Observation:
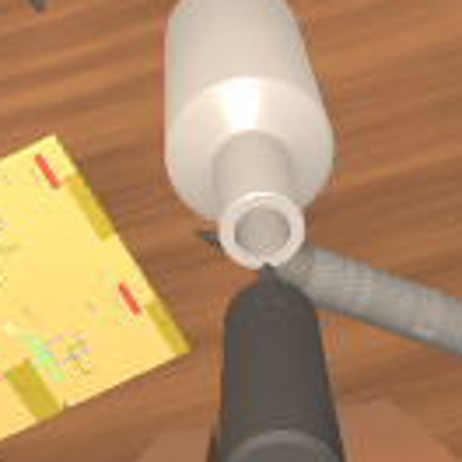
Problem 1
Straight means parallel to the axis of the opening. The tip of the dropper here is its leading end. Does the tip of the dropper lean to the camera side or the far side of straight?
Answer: It leans to the far side, by 14°.
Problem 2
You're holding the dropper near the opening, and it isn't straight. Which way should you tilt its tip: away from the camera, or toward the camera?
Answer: toward
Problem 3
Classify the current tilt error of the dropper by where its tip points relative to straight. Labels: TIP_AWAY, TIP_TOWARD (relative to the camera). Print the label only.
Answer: TIP_AWAY
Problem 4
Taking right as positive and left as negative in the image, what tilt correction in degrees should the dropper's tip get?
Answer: -2°
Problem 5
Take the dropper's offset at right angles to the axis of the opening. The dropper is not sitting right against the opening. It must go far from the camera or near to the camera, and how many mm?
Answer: Far from the camera, by 2.2 mm.
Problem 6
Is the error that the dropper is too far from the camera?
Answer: No
